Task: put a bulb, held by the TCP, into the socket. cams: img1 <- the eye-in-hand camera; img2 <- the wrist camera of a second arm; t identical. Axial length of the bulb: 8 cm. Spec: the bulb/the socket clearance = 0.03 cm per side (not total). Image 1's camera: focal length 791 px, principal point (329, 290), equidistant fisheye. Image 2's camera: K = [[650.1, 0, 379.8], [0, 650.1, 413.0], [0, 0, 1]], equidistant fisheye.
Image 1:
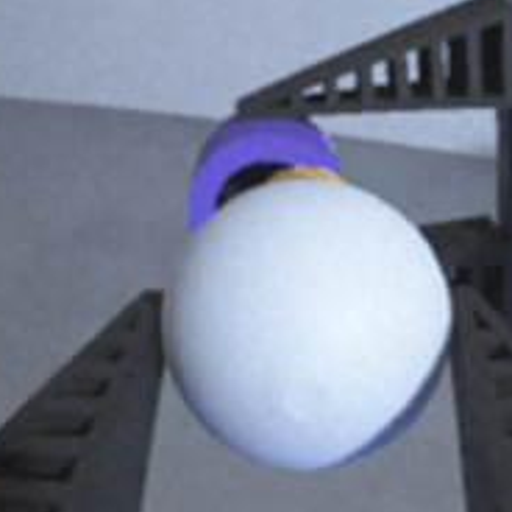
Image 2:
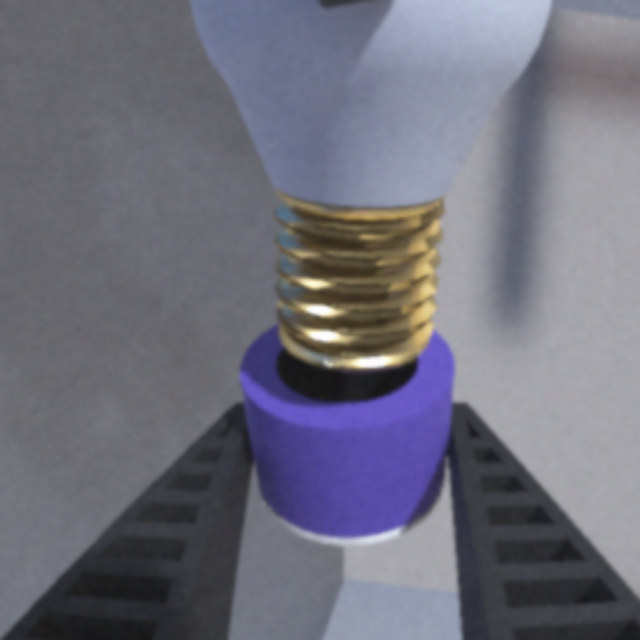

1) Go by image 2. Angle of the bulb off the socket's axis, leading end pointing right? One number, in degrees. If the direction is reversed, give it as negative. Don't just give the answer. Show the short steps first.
Leading end at (354, 333)
30 mm back along its center line: (362, 154)
If it were straight, that would be at (350, 156)
The difference has a component of 11.9 px right
At about 6.97 px/mm, that's 11.9 / 6.97 = 1.7 mm
Its back end leans asin(1.7 / 30) = 3° that way, so its leading end points left
=> -3
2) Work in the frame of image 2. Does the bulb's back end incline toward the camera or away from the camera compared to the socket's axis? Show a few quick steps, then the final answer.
If it were straight, the bulb would be seen about 58° from end-on
It's seen about 61° from end-on
Its back end leans 61 - 58 = 3° away from the camera, so its leading end points toward the camera
=> Away
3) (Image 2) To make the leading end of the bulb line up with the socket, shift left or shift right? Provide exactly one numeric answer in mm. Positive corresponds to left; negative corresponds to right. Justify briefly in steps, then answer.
Leading end at (354, 333), socket at (347, 359)
Gap along the axis ≈ 11.1 mm
Pushed straight in, it lands at (356, 387)
Its miss has a component of 8.1 px right
Scale that way ≈ 5.56 px/mm
Offset = 8.1 / 5.56 = 1.5 mm
=> 1.5
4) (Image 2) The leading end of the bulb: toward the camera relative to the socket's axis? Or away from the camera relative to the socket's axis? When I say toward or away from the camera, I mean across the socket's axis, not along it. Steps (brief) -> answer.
Image 2: leading end at (354, 333), socket at (347, 359)
Image 1: leading end at (305, 217), socket at (268, 212)
Let g be the gap along the axis, d the offset away from image 2's camera, and s the offset to the right in image 2
s ≈ 1.5 mm
In image 2 it looks 4.3 mm out along the axis: 0.83 g + 0.56 d = 4.3
In image 1 it looks 8.6 mm across the axis (right is positive): -0.99 d - 0.13 s = 8.6
Solving: g = 11.2 mm, d = -8.9 mm
=> Toward
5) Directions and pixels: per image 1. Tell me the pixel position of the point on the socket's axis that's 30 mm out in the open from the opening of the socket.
(270, 263)
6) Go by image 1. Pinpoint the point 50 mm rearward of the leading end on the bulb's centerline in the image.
(306, 310)
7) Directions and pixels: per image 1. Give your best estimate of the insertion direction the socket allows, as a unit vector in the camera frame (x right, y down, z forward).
[-0.08, -0.45, 0.89]
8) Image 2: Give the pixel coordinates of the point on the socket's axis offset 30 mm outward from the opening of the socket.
(342, 207)
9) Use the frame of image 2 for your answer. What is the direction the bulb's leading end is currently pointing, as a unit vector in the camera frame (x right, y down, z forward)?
[-0.05, 0.81, 0.59]
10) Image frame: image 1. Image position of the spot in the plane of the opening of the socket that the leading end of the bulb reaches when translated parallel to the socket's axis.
(302, 200)
